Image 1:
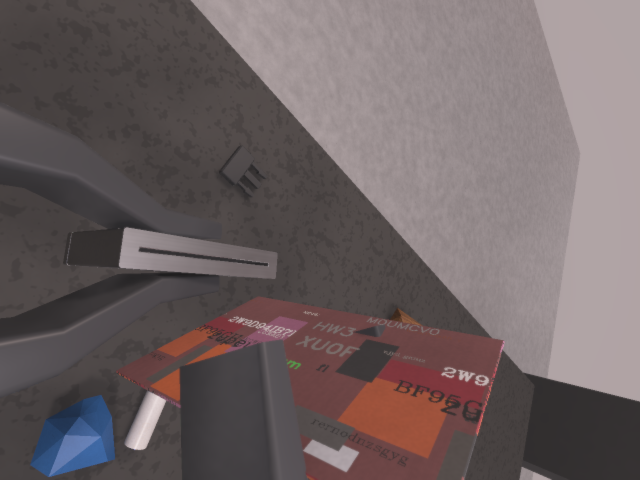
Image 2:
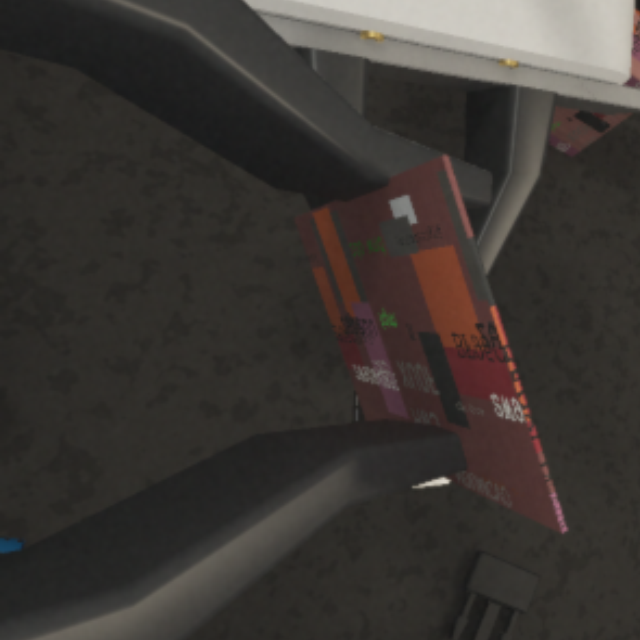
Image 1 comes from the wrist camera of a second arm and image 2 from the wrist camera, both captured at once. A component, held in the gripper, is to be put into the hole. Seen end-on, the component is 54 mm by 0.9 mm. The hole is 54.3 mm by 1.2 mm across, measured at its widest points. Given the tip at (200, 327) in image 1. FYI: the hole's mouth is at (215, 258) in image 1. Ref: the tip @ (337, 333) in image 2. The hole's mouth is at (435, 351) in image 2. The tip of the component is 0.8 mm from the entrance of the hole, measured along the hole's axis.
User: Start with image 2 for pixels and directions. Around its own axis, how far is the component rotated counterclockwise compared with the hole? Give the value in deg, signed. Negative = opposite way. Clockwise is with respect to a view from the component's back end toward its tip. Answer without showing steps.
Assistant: 22
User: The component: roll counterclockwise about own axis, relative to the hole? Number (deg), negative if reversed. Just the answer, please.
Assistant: 22
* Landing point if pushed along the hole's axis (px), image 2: (336, 333)
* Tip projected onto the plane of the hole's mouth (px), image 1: (198, 327)
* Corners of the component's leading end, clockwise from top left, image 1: (121, 367), (255, 297), (255, 299), (121, 370)
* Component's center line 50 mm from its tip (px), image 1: (324, 364)
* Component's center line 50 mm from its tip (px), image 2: (414, 341)
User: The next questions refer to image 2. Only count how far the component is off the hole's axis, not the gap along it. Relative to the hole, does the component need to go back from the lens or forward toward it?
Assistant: Back from the lens, 24 mm.
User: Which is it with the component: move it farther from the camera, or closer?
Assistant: Move it farther from the camera, 24 mm.
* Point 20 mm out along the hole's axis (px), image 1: (256, 259)
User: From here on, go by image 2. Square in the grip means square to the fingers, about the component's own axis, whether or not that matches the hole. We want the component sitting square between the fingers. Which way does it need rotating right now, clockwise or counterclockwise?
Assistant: It needs rotating clockwise, by 22°.
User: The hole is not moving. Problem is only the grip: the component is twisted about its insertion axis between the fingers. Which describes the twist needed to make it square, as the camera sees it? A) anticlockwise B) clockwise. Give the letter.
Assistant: B
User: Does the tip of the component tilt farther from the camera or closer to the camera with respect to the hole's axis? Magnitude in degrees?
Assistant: Farther, 3°
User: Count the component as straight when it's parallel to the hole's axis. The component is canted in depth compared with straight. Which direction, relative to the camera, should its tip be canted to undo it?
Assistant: Toward the camera
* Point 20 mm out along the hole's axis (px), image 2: (473, 356)
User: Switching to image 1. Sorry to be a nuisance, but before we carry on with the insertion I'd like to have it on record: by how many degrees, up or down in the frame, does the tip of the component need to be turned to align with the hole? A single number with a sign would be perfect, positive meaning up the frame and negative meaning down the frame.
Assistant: -3°
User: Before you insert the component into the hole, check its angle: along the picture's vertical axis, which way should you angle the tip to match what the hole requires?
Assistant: Down
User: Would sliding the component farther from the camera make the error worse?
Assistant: No
